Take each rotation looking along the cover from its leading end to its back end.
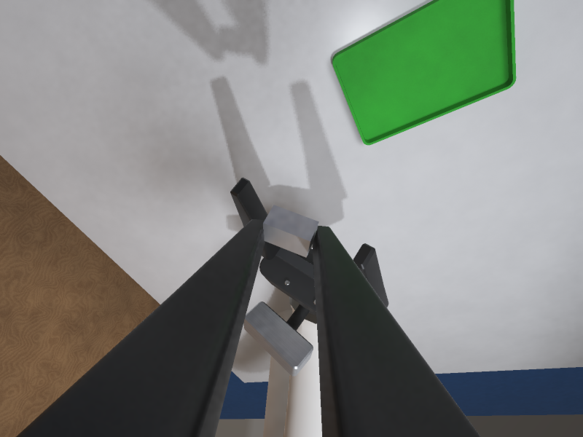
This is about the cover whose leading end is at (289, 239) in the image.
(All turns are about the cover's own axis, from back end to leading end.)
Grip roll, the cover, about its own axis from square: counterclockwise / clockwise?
Counterclockwise

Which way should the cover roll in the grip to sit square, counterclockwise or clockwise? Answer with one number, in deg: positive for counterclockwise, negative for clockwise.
-18
